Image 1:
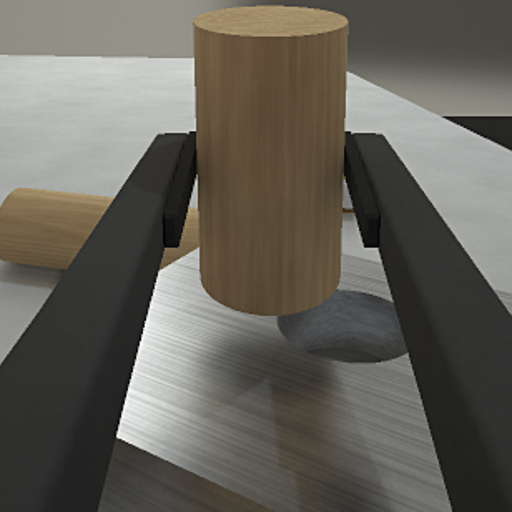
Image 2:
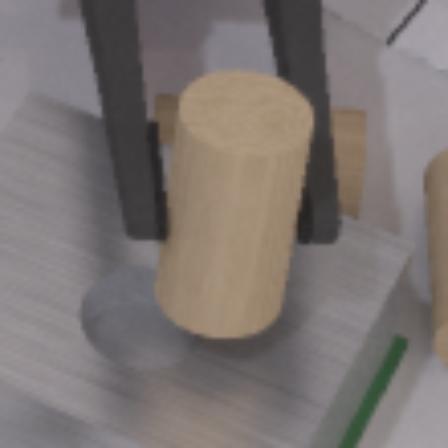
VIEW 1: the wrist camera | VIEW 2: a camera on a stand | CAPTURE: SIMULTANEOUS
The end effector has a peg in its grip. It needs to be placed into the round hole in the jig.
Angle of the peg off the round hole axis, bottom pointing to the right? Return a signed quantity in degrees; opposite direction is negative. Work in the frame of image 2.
0
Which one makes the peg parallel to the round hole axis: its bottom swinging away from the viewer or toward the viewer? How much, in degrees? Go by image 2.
away, 9°
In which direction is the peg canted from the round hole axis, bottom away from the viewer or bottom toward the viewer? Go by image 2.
toward
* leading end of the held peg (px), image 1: (270, 270)
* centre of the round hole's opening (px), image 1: (347, 322)
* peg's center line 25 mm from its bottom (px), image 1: (270, 153)
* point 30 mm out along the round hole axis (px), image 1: (353, 174)
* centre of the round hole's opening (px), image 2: (143, 317)
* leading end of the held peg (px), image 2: (218, 293)
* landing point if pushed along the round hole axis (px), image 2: (214, 320)
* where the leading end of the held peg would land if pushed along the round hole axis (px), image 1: (268, 317)
